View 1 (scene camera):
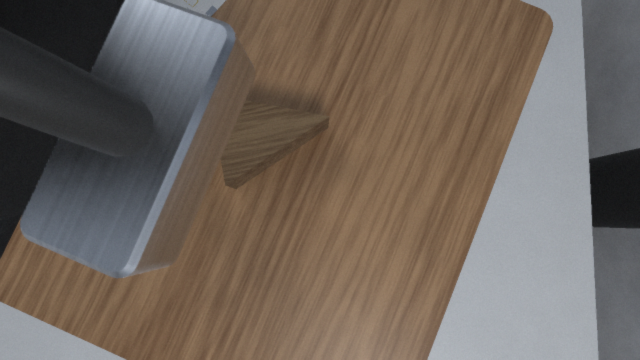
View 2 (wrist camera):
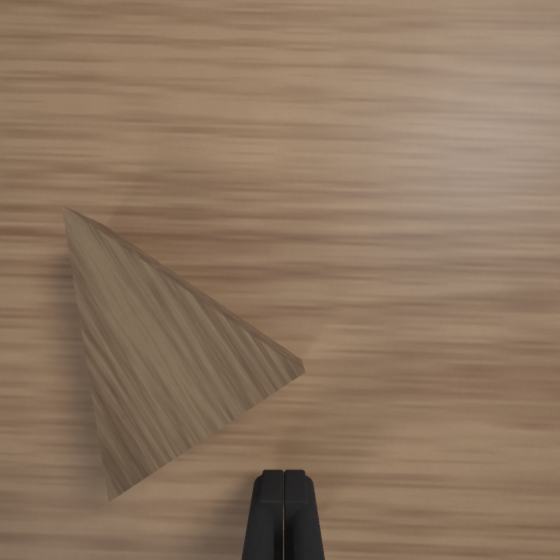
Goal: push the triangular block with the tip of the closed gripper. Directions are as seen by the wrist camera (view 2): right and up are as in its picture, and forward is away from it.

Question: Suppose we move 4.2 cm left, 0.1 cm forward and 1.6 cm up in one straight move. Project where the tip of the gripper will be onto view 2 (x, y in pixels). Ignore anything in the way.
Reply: [149, 455]

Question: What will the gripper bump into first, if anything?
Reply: The triangular block
